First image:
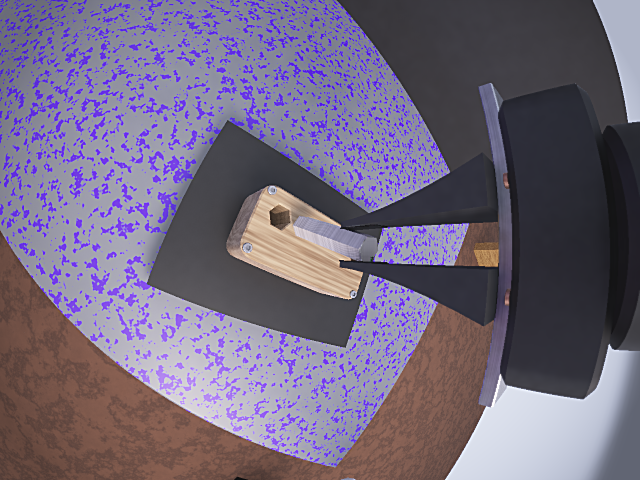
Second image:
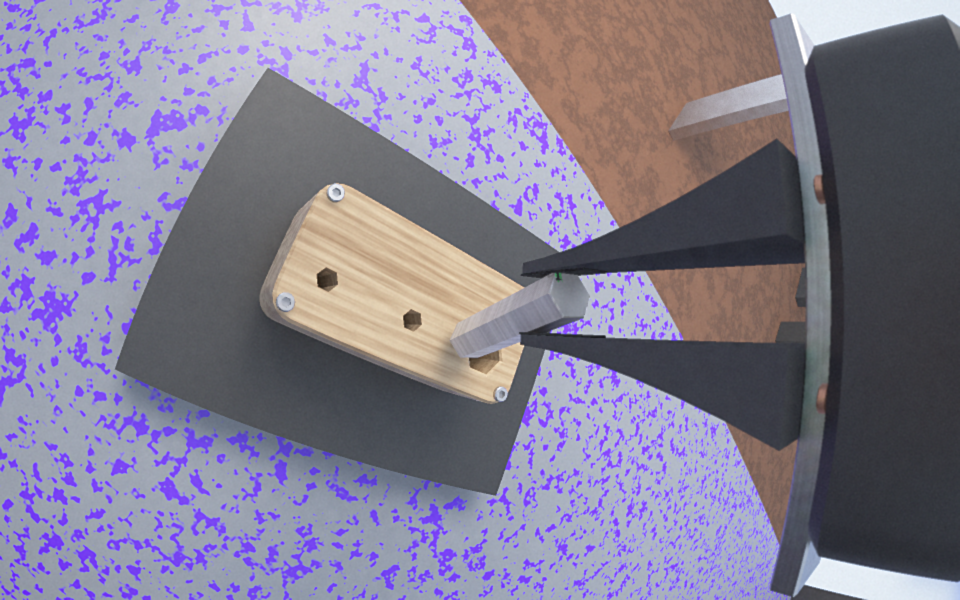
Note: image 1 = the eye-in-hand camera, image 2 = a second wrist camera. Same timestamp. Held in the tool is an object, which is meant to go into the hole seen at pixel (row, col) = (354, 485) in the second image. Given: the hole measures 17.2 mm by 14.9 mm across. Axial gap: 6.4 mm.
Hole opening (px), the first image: (280, 216)
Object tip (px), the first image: (301, 226)
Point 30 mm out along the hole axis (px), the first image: (303, 211)
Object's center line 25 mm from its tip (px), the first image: (324, 234)
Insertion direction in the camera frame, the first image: [-0.57, 0.03, 0.82]
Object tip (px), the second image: (467, 340)
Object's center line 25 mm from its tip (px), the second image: (501, 325)
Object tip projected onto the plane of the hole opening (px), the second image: (458, 339)
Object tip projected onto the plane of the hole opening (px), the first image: (297, 226)
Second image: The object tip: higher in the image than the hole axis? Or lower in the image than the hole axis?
Higher
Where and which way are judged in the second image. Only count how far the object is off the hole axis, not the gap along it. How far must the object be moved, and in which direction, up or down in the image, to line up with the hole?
4.4 mm down
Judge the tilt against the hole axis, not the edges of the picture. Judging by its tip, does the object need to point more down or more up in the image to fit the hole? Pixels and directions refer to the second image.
up
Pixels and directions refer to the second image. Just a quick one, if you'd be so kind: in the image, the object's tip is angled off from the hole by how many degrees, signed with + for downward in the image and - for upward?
+14°
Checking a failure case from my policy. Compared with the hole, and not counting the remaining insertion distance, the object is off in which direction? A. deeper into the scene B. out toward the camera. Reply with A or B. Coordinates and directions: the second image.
B
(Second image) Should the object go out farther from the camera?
Yes
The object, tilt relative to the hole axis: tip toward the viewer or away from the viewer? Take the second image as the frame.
Away
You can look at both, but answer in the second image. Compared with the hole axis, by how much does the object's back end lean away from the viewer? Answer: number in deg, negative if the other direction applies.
-6
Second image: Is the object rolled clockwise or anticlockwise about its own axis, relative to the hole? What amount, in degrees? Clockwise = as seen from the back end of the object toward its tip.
Anticlockwise, 21 deg
